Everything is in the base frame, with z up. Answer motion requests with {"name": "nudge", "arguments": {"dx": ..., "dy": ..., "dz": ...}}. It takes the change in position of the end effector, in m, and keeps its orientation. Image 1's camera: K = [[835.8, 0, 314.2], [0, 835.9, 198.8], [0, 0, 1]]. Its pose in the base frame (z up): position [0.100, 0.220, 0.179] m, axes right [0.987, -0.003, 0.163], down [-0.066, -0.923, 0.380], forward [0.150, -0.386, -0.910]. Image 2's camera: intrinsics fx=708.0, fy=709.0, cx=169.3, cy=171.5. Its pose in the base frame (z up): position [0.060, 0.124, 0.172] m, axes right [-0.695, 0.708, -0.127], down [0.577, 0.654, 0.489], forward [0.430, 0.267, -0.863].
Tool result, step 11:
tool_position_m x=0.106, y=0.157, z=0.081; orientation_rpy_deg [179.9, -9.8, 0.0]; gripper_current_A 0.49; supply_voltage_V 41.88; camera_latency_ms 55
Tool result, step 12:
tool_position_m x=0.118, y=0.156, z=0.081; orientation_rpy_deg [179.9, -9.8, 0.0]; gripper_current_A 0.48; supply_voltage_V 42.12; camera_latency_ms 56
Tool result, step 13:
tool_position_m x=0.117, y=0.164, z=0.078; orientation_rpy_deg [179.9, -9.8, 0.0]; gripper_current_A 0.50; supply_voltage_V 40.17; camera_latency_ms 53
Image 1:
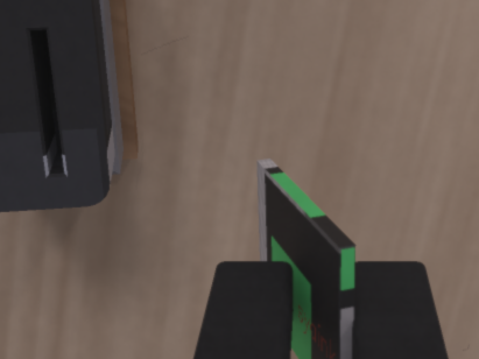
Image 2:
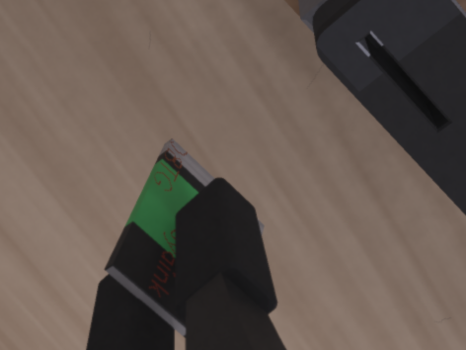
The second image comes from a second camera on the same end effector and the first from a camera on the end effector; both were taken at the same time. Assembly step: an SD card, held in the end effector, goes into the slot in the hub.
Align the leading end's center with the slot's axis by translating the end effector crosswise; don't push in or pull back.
{"name": "nudge", "arguments": {"dx": -0.033, "dy": 0.016, "dz": 0.000}}

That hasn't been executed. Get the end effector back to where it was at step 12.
{"name": "nudge", "arguments": {"dx": 0.001, "dy": -0.008, "dz": 0.003}}

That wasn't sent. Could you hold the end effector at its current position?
{"name": "nudge", "arguments": {"dx": 0.000, "dy": 0.000, "dz": 0.000}}

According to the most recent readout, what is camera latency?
53 ms
